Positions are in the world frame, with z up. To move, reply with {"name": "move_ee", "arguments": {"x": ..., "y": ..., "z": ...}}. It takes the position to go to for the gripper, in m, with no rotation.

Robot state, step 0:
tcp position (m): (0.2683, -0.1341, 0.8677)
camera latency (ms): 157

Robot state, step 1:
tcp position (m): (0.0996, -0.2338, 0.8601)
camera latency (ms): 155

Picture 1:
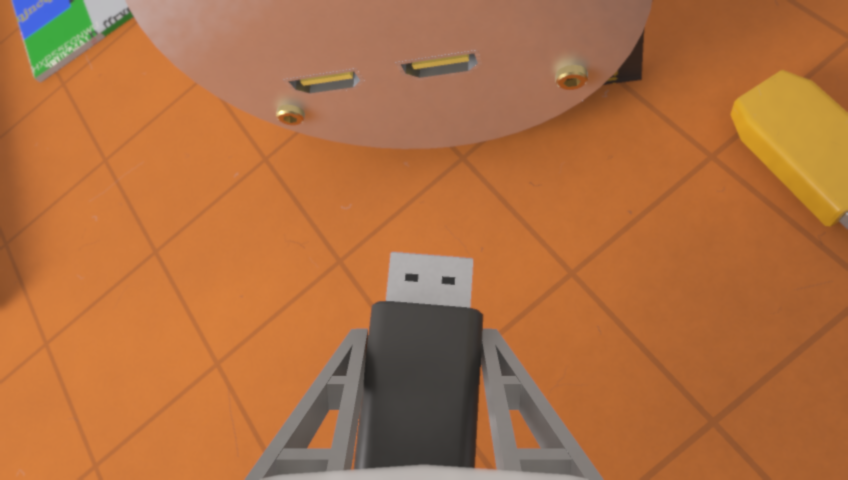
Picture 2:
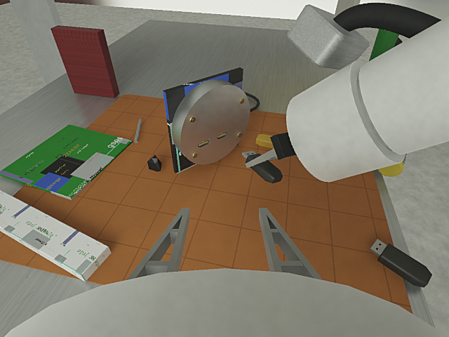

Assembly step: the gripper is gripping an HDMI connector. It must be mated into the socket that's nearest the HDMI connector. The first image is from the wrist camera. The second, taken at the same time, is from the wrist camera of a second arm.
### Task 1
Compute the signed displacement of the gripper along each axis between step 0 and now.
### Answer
(-0.1687, -0.0997, -0.0076)
